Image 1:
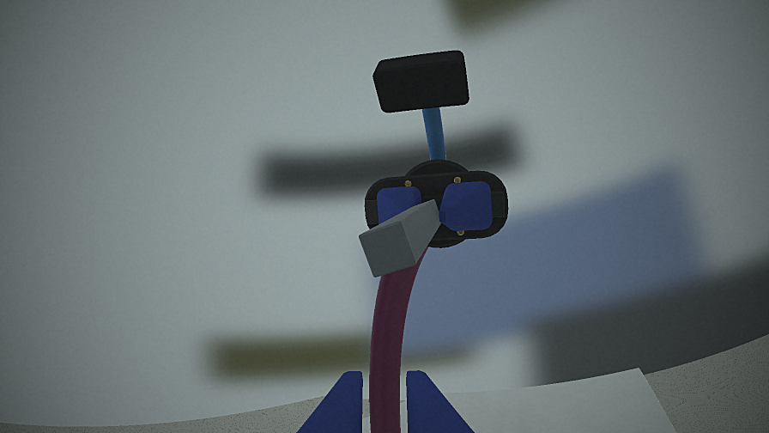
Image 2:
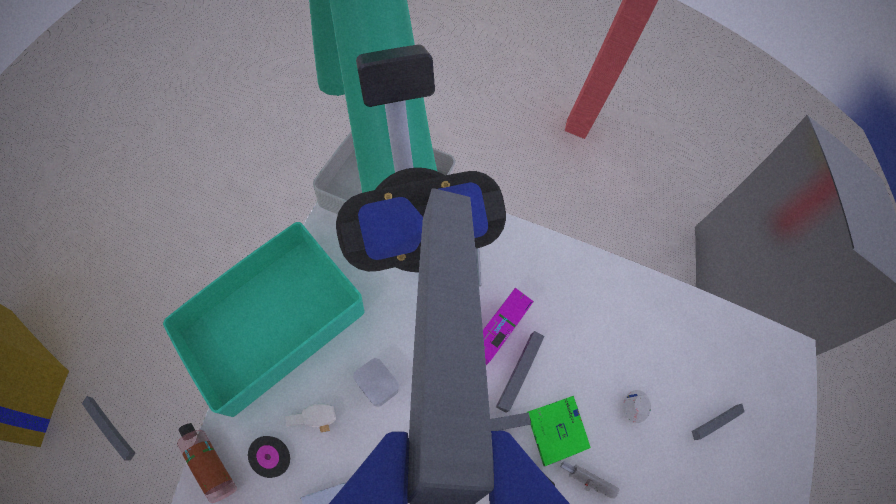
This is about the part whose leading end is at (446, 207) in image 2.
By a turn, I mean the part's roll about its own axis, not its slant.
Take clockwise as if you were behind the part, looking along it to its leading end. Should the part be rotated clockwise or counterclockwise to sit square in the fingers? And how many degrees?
counterclockwise, 15.9 deg
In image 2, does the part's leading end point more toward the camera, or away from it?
away
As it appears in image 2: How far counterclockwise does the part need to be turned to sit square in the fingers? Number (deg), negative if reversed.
15.9
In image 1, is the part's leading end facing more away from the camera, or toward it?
toward
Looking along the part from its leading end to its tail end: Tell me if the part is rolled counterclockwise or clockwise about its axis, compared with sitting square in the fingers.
counterclockwise
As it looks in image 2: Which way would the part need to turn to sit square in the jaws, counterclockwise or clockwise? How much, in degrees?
counterclockwise, 15.9 deg
